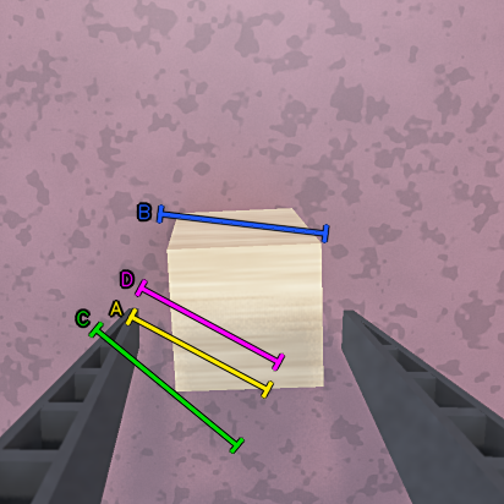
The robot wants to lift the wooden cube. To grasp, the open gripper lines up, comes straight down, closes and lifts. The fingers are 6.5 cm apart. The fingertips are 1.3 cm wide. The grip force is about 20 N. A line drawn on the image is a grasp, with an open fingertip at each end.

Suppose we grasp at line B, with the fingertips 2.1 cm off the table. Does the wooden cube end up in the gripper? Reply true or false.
true
